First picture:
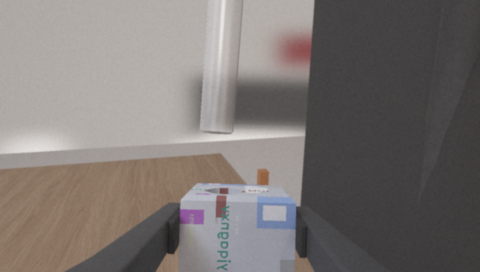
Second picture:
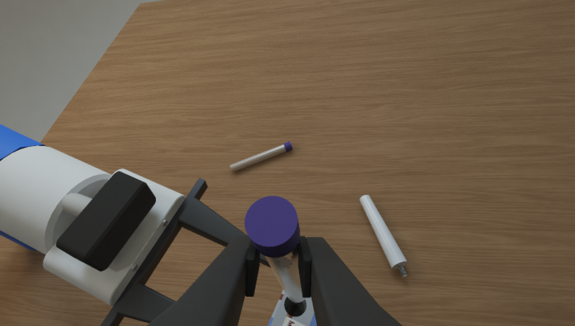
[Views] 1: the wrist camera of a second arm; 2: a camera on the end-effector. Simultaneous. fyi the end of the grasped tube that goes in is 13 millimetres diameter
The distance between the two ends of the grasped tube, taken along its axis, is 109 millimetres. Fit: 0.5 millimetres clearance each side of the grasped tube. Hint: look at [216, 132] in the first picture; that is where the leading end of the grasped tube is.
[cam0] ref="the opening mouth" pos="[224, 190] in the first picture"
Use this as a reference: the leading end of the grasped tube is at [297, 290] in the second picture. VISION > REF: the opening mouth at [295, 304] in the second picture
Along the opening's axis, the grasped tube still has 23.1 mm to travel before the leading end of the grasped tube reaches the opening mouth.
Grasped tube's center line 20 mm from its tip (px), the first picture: [220, 81]
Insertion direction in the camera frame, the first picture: [-0.03, 1.00, -0.01]
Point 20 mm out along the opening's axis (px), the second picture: [297, 299]
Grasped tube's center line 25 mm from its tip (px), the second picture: [293, 281]
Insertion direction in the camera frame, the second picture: [-0.03, 0.51, 0.86]
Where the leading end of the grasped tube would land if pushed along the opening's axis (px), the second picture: [295, 297]
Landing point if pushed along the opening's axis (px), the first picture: [214, 191]

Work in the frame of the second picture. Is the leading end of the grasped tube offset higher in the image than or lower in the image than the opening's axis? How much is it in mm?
4 mm higher

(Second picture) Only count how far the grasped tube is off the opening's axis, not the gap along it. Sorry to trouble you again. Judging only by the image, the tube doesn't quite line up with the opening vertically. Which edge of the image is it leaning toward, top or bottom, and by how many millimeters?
Top, 4 mm

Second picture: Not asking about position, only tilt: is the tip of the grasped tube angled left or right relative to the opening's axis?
Right

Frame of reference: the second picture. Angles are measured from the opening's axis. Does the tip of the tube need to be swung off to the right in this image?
No.
